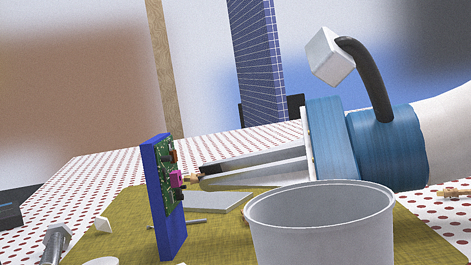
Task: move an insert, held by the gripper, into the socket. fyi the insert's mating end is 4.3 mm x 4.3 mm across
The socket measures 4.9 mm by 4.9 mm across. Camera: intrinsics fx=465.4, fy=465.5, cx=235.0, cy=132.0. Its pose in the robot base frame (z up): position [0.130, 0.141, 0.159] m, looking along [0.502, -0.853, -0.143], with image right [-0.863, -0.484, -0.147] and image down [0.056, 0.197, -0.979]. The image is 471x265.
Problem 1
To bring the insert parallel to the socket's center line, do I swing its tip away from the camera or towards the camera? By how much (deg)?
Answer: Hard to tell from this view: somewhere between 3 degrees towards and 49 degrees away. I'd look again from closer, or from another side.

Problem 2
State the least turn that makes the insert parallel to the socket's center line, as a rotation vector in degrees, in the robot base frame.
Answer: [-3, 8, -7]

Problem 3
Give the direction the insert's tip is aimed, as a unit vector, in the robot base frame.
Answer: [0.87, 0.48, 0.14]

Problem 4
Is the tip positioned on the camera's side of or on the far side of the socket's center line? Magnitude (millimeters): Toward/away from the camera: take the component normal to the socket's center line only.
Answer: Hard to tell from this view: probably between 5.0 mm to the camera's side and 9.0 mm to the far side. I'd look again from closer, or from another side.

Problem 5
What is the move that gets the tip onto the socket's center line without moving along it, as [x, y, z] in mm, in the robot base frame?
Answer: [-2.1, 5.4, 2.1]

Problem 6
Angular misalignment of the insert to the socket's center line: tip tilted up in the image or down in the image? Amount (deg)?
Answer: Up, 6 degrees

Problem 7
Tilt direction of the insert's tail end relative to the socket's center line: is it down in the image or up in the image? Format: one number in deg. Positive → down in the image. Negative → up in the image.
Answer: 6

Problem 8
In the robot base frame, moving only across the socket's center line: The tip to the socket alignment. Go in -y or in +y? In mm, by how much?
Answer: Hard to tell from this view: somewhere between 2.0 mm -y and 10.0 mm +y. I'd look again from closer, or from another side.

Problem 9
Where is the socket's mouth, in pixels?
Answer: (179, 178)

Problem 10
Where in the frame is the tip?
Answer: (184, 178)

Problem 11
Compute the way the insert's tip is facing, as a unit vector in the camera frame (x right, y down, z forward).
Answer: [-1.00, 0.00, 0.01]

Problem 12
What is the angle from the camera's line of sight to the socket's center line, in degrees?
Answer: 74 degrees

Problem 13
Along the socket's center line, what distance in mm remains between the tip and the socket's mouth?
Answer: 2.0 mm

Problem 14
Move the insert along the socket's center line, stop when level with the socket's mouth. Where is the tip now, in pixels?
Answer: (181, 178)

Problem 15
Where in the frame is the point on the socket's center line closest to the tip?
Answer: (182, 178)

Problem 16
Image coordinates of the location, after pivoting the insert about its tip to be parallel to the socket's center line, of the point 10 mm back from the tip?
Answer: (194, 177)
